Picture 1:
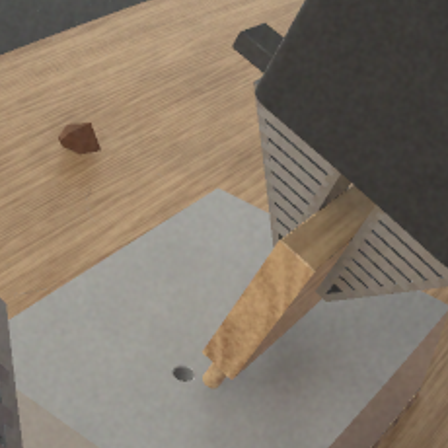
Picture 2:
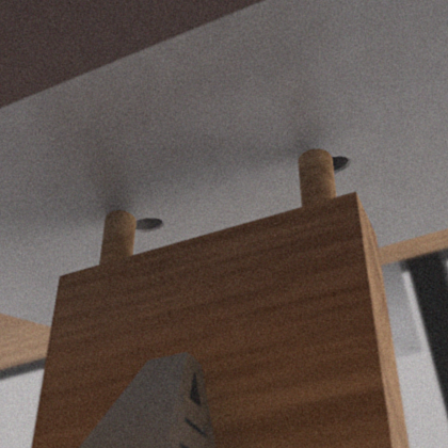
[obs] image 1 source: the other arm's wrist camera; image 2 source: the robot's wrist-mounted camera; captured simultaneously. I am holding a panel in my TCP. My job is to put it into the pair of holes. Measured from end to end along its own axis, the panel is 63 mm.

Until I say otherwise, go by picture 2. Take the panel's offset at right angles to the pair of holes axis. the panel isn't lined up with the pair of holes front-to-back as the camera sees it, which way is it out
forward, toward the camera
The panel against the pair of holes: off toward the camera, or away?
toward the camera
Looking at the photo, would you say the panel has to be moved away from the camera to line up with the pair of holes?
Yes
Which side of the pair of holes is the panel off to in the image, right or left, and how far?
Left, 3.7 mm
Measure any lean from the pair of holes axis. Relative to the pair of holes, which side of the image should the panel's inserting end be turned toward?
Left
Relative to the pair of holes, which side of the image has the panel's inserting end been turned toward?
Right
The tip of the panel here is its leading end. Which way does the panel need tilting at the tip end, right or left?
Left
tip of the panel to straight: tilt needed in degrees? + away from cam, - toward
-17°
